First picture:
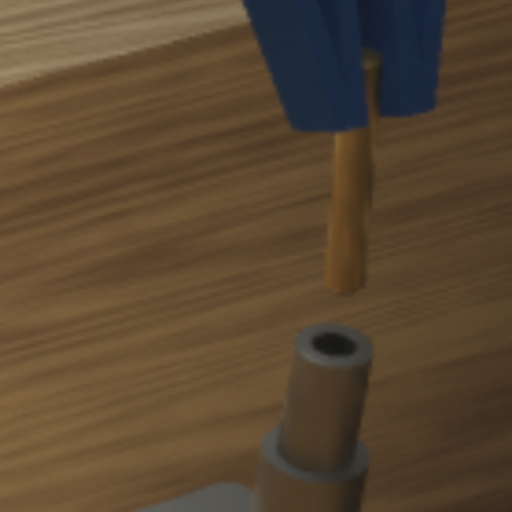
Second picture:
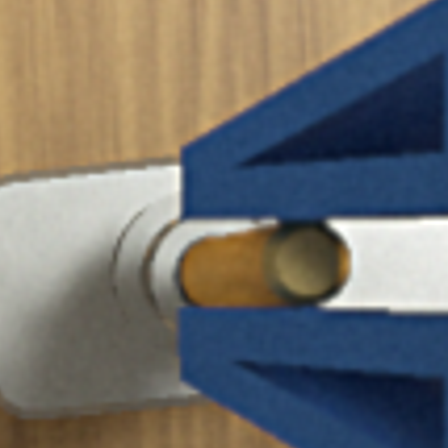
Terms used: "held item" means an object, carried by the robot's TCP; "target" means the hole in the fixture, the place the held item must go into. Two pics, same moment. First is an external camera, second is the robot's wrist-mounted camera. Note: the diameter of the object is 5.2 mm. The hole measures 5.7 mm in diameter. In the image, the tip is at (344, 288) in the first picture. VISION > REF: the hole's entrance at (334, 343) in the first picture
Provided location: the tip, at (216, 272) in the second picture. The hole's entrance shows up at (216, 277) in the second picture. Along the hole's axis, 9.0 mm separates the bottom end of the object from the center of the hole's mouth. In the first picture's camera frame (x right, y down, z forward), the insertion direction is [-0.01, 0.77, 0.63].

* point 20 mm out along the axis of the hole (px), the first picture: (357, 213)
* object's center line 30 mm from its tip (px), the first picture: (360, 78)
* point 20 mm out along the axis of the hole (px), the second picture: (233, 280)
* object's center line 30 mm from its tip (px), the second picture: (298, 263)
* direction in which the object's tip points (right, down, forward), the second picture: [0.03, 0.03, 1.00]
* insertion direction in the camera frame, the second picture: [0.13, 0.00, 0.99]
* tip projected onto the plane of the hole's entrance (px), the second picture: (210, 271)
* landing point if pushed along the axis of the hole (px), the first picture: (334, 345)
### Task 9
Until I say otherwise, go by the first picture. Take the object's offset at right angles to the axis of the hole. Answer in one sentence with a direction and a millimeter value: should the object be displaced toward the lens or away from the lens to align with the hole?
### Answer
It should be displaced 0.6 mm away from the lens.
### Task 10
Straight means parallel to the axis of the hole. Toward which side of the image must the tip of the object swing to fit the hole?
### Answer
Left
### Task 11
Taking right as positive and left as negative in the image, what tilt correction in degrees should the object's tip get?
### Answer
-5°
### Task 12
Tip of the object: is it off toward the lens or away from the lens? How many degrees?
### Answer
Toward the lens, 4°
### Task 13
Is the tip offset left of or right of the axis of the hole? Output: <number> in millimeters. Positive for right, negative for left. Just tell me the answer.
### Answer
0.0
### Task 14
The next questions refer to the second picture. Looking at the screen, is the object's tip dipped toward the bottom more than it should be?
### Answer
Yes
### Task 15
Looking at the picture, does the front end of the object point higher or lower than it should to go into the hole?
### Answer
lower
